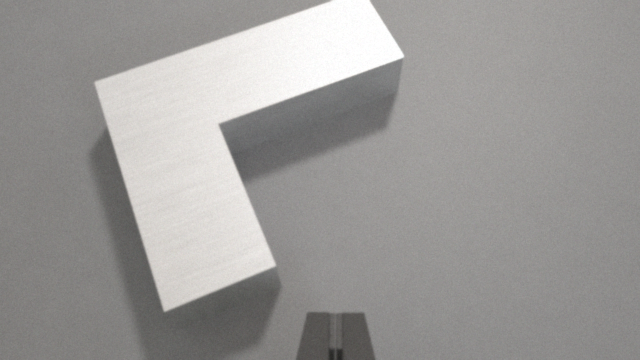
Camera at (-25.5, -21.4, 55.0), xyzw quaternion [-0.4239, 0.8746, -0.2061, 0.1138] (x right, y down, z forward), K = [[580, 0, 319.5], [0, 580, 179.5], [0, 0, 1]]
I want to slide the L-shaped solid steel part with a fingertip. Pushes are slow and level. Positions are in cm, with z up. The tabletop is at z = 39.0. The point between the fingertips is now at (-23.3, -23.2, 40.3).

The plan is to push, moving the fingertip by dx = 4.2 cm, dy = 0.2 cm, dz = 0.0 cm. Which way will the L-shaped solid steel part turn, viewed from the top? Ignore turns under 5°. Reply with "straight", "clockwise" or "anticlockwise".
clockwise
